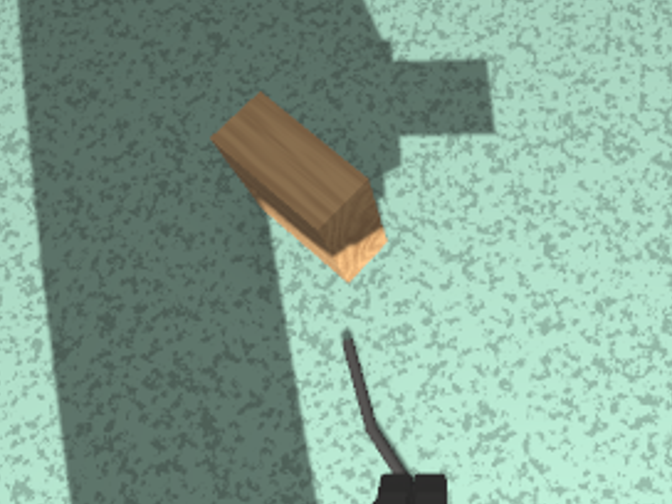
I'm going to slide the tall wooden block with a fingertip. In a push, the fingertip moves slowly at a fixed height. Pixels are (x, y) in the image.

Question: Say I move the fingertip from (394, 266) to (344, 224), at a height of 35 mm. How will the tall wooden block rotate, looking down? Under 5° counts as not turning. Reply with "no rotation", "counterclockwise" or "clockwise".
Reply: no rotation
